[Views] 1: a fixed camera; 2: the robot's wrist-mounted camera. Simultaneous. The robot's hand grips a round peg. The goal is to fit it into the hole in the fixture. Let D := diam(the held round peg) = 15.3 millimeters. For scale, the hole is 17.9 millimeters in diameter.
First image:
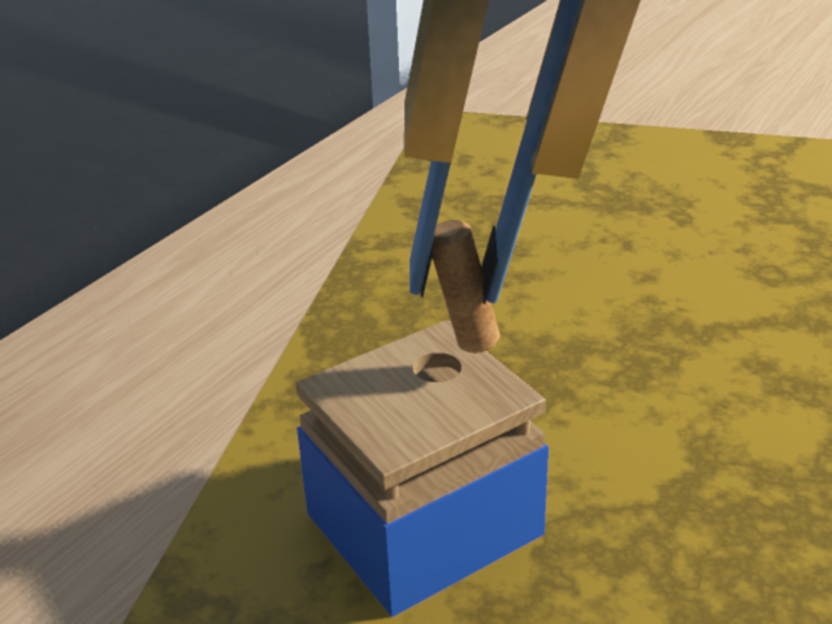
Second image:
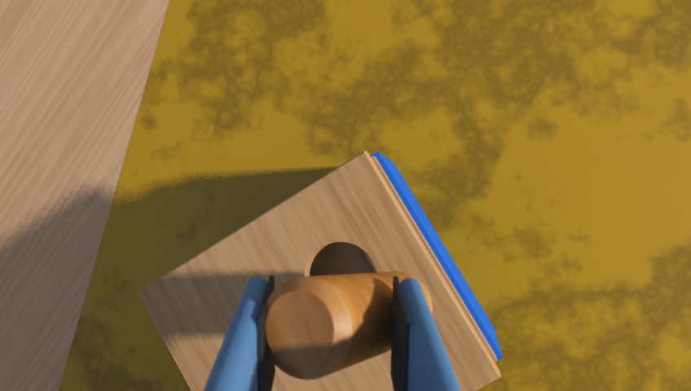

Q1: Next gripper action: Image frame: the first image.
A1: Tilt the round peg's tail end 13° right and 3° towards the camera, pivoting on its tip. Shift the round peg 15.5 mm left and 3.3 mm away from the camera. Then slide it straight in.
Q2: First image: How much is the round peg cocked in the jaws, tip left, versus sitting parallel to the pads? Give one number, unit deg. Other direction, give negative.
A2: -24
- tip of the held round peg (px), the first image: (480, 343)
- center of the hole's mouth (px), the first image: (437, 367)
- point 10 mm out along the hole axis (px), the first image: (436, 345)
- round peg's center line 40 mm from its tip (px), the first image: (452, 247)
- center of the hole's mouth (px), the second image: (340, 279)
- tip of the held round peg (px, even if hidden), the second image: (400, 307)
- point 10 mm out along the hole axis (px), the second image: (332, 284)
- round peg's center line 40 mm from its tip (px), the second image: (321, 324)
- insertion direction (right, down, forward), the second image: [0.17, 0.02, 0.99]
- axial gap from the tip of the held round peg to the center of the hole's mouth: 12.8 mm
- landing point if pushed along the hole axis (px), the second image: (405, 299)
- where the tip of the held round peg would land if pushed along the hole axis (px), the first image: (479, 372)
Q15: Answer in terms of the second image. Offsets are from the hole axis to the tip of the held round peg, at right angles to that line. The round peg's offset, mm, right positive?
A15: 15.3 mm
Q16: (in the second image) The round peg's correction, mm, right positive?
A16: -15.3 mm
